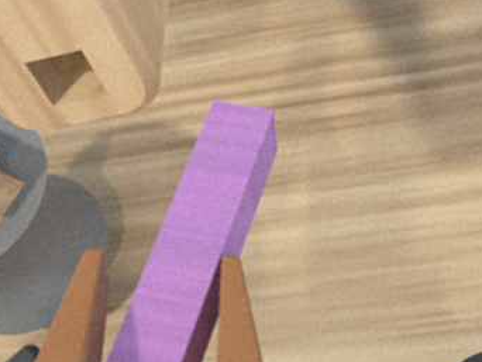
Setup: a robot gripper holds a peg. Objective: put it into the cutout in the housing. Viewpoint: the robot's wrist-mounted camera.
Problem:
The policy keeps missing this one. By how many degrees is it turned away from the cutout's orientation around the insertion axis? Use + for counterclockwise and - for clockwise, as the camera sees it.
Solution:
-14°

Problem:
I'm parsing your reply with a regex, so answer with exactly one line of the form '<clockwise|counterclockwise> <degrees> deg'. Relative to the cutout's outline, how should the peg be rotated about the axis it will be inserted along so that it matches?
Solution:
counterclockwise 14 deg

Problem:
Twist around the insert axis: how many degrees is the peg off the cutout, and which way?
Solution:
14°, clockwise

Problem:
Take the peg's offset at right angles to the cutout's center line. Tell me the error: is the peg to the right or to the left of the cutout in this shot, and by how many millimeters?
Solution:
To the right, 25 millimeters

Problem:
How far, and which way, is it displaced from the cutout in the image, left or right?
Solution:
25 mm right

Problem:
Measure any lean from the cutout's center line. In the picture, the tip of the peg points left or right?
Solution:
right

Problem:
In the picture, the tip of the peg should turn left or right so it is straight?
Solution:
left

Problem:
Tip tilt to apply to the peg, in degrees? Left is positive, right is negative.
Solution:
+14°

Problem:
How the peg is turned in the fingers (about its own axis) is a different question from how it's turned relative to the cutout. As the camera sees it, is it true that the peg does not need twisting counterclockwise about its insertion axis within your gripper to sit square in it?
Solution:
Yes

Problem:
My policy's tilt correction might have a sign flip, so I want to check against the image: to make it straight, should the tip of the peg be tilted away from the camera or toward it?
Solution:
The tip should be tilted away from the camera.

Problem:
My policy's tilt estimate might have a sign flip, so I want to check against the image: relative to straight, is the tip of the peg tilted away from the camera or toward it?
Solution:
The tip is tilted toward the camera.
